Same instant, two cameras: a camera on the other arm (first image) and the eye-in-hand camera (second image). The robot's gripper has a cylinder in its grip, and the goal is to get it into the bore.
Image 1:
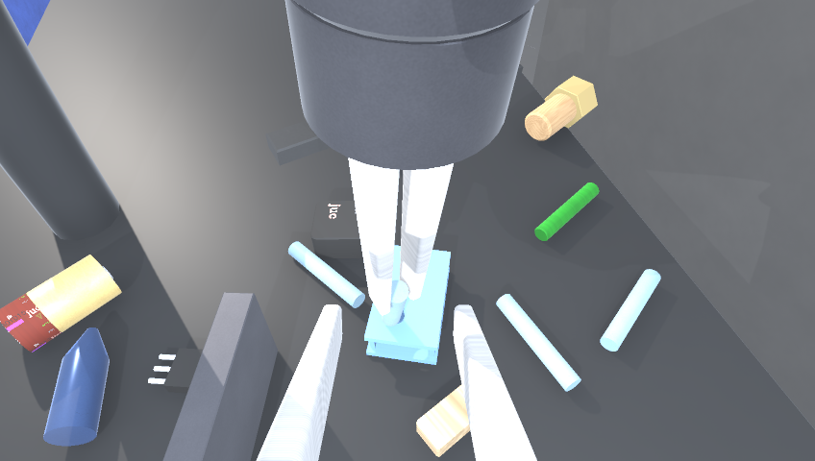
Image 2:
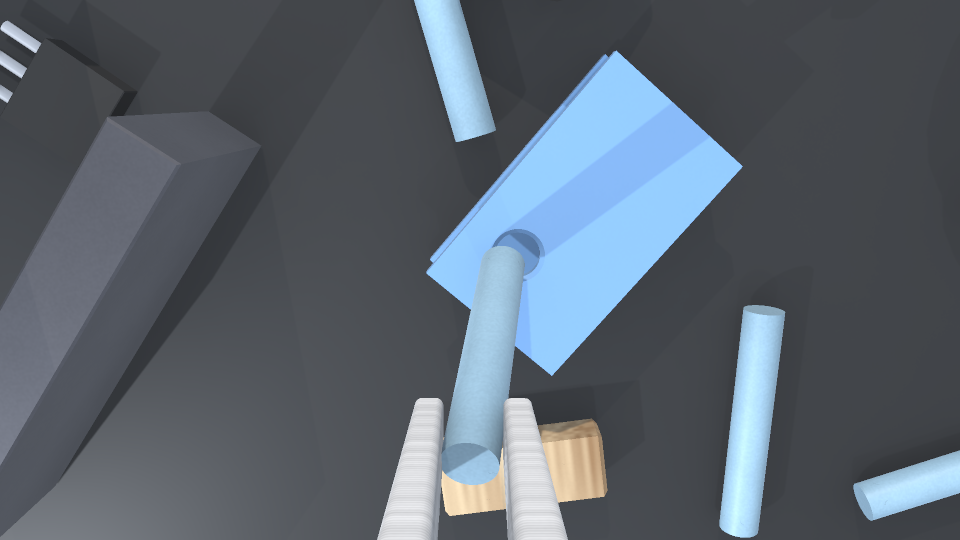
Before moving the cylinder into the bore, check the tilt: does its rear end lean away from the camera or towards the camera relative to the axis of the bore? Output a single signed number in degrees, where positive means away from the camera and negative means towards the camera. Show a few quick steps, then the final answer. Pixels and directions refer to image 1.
If it were straight, the cylinder would be seen about 32° from end-on
It's seen about 10° from end-on
Its rear end leans 32 - 10 = 22° towards the camera, so its tip points away from the camera
Final answer: -22

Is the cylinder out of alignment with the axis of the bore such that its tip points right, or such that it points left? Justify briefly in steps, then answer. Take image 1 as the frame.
Tip at (390, 316)
50 mm back along its center line: (394, 300)
If it were straight, that would be at (387, 267)
The difference has a component of 5.4 px right
At about 1.87 px/mm, that's 5.4 / 1.87 = 2.9 mm
Its rear end leans asin(2.9 / 50) = 3° that way, so its tip points left
Final answer: left

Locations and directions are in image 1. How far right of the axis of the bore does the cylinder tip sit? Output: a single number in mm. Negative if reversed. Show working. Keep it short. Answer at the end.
Tip at (390, 316), bore at (395, 313)
Gap along the axis ≈ 2.4 mm
Pushed straight in, it lands at (390, 319)
Its miss has a component of 4.4 px left
Scale that way ≈ 1.6 px/mm
Offset = 4.4 / 1.6 = 2.8 mm
Final answer: -2.8

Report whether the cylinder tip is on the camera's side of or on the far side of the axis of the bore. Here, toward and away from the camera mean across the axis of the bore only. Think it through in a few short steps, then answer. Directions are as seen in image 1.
Tip at (390, 316), bore at (395, 313)
Gap along the axis ≈ 2.4 mm
Pushed straight in, it lands at (390, 319)
Its miss has a component of 4.7 px towards the camera
Scale that way ≈ 1.37 px/mm
Offset = 4.7 / 1.37 = 3.4 mm
Final answer: camera's side
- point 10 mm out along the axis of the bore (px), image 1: (394, 305)
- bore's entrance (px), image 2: (517, 255)
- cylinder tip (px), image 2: (502, 264)
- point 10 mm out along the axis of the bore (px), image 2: (519, 263)
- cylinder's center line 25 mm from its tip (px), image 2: (493, 322)
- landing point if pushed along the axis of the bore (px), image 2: (502, 262)
